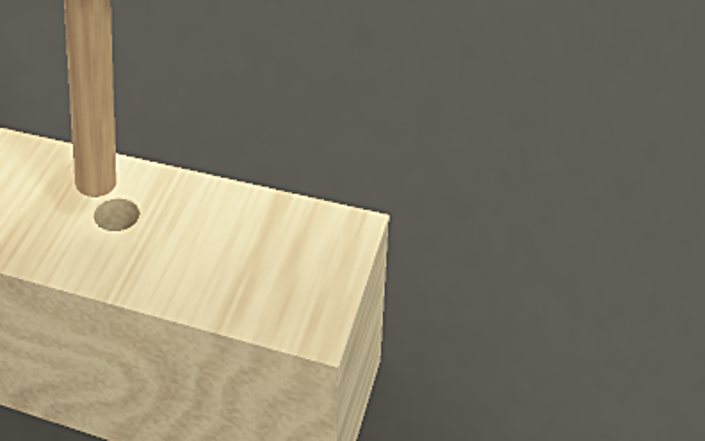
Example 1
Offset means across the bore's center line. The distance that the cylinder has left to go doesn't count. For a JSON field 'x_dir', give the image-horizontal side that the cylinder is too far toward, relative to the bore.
left

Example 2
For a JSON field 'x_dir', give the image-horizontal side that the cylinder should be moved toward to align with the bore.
right

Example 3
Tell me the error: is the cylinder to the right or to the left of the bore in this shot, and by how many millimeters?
To the left, 2 millimeters

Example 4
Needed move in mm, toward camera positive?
-4 mm

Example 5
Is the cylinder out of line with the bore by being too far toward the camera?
Yes

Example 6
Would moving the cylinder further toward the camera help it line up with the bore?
No

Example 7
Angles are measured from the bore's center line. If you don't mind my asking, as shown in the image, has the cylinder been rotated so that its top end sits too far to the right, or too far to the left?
Its top end sits 4° too far to the right.
